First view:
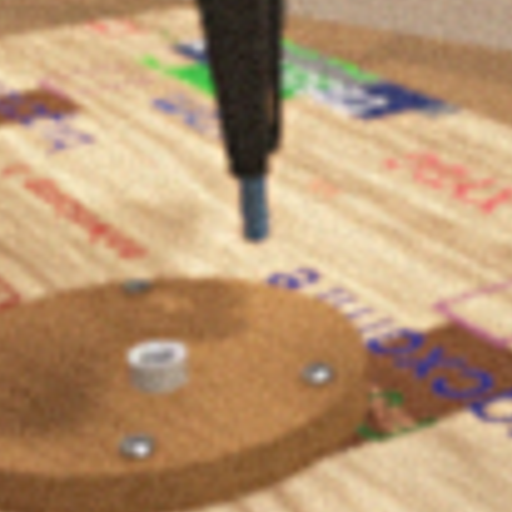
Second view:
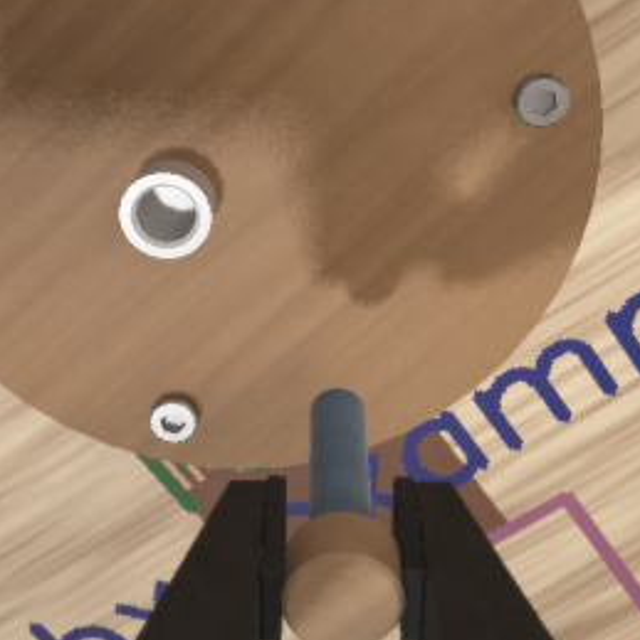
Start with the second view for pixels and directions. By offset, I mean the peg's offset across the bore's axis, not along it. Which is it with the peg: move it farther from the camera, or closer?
Move it closer to the camera, 14.1 mm.

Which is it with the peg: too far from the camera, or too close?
Too far from the camera, 14.1 mm.

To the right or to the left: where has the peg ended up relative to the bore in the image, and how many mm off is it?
To the right, 23.4 mm
